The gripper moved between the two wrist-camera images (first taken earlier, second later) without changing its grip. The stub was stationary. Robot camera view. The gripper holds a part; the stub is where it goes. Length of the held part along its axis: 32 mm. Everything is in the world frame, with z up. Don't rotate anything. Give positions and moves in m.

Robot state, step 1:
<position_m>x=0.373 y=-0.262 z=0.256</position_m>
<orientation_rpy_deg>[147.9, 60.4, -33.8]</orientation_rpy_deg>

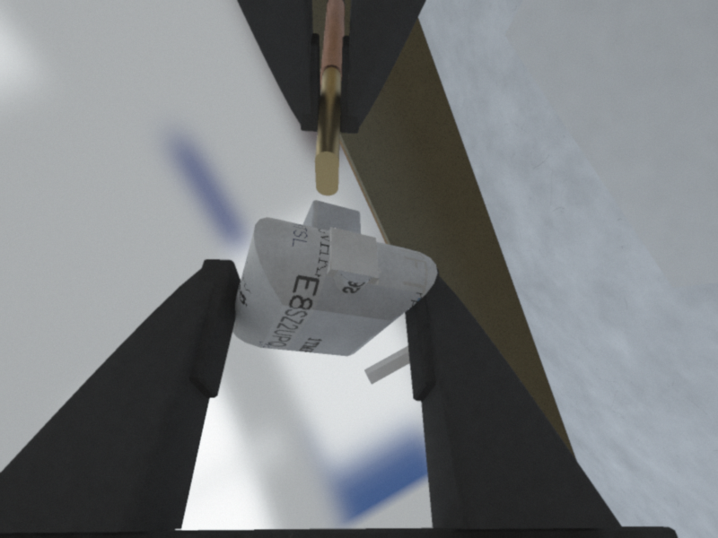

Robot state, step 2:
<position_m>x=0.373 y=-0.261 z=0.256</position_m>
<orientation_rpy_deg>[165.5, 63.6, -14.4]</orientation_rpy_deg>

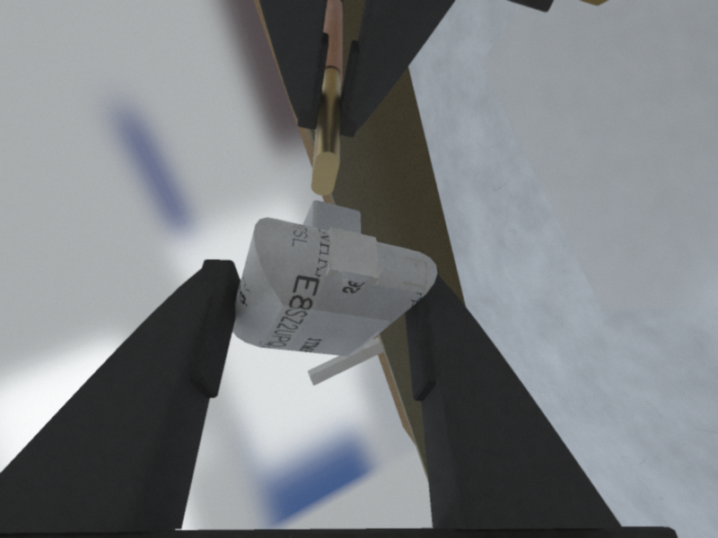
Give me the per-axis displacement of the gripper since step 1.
x=0.000 y=0.001 z=0.000

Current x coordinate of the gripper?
0.373
